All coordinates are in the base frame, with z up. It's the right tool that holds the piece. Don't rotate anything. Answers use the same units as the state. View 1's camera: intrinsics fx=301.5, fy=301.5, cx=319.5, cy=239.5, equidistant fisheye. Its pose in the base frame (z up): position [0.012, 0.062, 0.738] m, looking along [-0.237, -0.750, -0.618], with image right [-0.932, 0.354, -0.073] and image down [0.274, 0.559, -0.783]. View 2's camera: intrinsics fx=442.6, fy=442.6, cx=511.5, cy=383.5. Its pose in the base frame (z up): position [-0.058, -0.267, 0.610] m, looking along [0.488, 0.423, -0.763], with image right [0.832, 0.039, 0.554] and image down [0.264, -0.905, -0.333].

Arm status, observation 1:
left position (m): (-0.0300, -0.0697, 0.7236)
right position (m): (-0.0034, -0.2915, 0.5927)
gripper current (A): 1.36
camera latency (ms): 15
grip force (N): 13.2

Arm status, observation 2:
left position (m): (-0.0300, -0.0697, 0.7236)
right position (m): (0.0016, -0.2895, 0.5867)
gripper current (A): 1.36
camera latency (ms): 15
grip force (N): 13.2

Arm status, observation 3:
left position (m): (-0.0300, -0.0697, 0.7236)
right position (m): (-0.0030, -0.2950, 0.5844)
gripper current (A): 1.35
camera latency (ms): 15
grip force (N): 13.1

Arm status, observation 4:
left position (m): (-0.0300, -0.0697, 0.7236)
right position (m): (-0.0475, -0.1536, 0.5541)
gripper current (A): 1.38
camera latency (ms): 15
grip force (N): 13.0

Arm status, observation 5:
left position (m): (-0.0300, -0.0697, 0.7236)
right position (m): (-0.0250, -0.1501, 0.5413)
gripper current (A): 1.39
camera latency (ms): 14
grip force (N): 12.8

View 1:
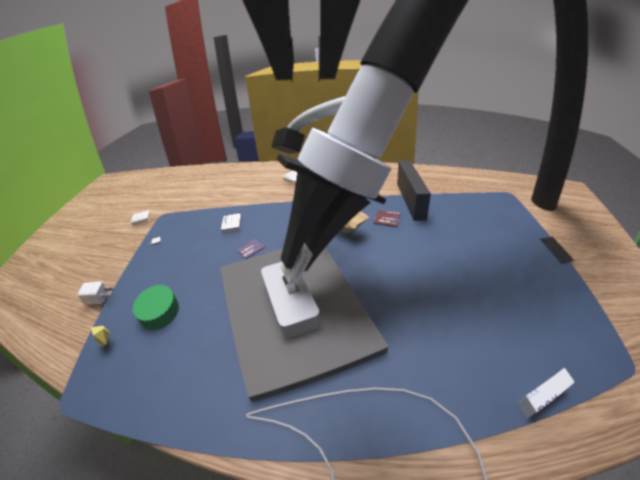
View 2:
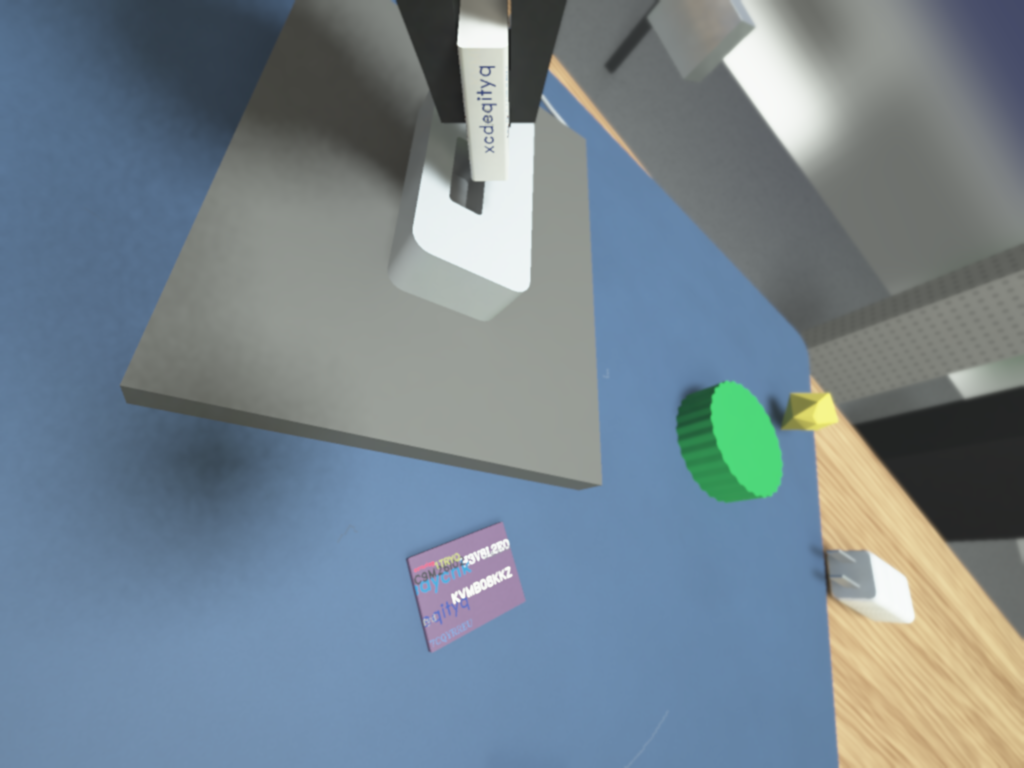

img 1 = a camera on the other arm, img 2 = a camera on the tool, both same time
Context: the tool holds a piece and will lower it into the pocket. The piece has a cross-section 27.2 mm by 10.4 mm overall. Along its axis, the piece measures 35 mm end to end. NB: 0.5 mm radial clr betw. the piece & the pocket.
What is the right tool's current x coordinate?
-0.0250
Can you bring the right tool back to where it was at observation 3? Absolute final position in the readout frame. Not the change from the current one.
(-0.0030, -0.2950, 0.5844)
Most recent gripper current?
1.39 A
